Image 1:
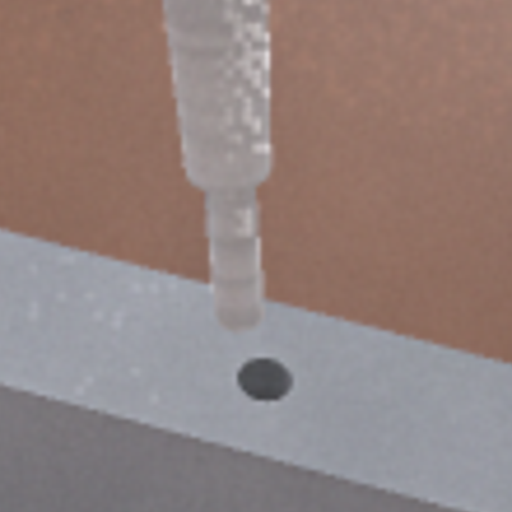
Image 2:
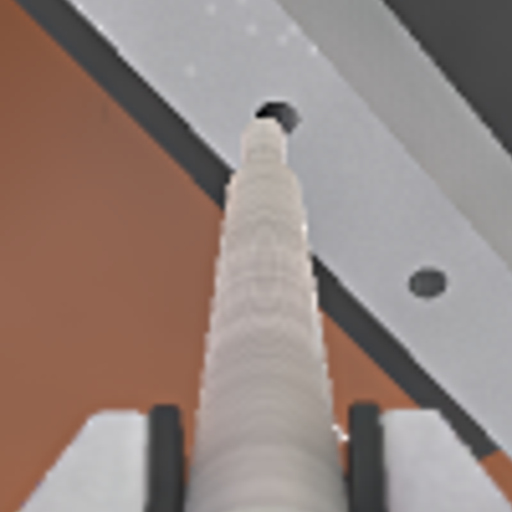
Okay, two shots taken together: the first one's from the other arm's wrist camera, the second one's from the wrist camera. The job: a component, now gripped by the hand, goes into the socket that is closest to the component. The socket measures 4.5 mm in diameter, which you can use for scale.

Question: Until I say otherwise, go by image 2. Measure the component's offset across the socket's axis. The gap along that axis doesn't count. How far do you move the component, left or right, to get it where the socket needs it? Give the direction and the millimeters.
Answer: 1.3 mm right
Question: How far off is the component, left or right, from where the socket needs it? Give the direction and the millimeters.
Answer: 1.3 mm left
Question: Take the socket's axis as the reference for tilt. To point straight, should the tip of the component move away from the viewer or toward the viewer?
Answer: toward
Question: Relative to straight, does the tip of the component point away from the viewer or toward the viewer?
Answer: away
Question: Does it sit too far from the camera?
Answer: No.
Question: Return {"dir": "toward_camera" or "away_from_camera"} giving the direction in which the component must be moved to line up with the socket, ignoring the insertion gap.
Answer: {"dir": "away_from_camera"}
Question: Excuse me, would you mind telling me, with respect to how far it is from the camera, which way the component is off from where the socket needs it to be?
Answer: Too near the camera
